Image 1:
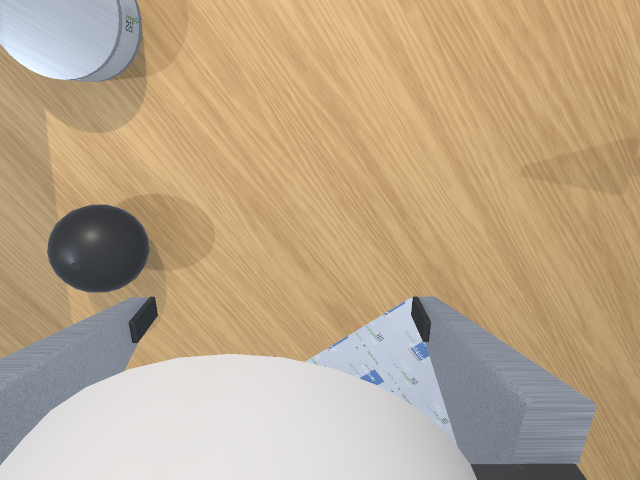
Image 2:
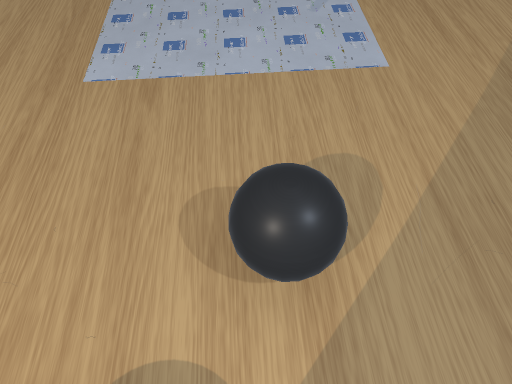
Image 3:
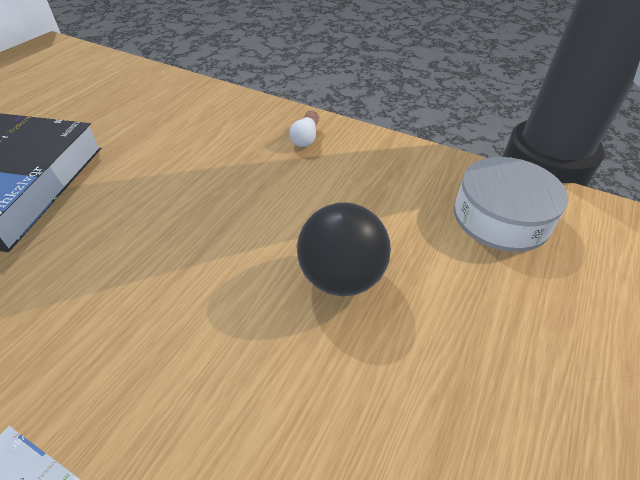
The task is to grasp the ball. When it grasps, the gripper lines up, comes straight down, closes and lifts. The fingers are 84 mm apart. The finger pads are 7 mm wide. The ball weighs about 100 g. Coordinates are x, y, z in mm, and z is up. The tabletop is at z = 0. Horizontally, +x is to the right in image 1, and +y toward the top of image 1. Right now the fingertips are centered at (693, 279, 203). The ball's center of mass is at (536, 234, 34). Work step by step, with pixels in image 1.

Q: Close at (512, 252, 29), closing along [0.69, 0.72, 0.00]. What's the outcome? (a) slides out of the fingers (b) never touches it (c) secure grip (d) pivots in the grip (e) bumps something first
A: Open fingertips: (40, 260) and (99, 185)
Their height above the table: 29 mm
Way in: clear.
The fingers overlap it by 26 mm from their tips.
They meet a corner or a slope.
That's too steep for friction to hold.
Answer: a
